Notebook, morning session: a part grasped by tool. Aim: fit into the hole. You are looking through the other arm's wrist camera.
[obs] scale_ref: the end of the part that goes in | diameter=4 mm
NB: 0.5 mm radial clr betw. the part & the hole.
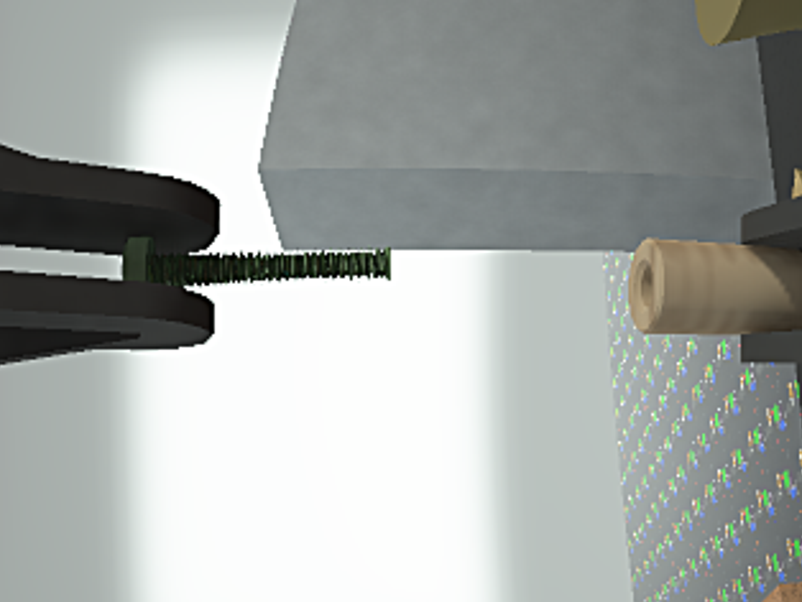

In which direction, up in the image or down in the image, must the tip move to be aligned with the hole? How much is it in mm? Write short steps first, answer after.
Tip at (390, 263), hole at (643, 286)
Gap along the axis ≈ 29.3 mm
Pushed straight in, it lands at (635, 272)
Its miss has a component of 13.3 px up in the image
Scale that way ≈ 8.4 px/mm
Offset = 13.3 / 8.4 = 1.6 mm
=> down, 1.6 mm
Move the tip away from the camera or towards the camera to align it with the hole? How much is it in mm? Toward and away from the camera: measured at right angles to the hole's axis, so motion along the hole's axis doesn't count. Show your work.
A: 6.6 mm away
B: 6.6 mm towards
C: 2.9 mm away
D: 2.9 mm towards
Tip at (390, 263), hole at (643, 286)
Gap along the axis ≈ 29.3 mm
Pushed straight in, it lands at (635, 272)
Its miss has a component of 8.4 px away from the camera
Scale that way ≈ 2.92 px/mm
Offset = 8.4 / 2.92 = 2.9 mm
=> D
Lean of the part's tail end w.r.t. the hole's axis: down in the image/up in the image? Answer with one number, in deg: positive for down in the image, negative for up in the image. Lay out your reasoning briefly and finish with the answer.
Tip at (390, 263)
20 mm back along its center line: (214, 269)
If it were straight, that would be at (214, 260)
The difference has a component of 8.6 px down in the image
At about 9.38 px/mm, that's 8.6 / 9.38 = 0.9 mm
Its tail end leans asin(0.9 / 20) = 3° that way, so its tip points up in the image
=> 3
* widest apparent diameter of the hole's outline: 43 px
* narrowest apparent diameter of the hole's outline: 15 px
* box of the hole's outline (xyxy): [635, 264, 650, 307]
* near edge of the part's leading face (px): (392, 263)
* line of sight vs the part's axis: 85°
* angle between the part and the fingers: 18°
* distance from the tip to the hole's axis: 3.3 mm
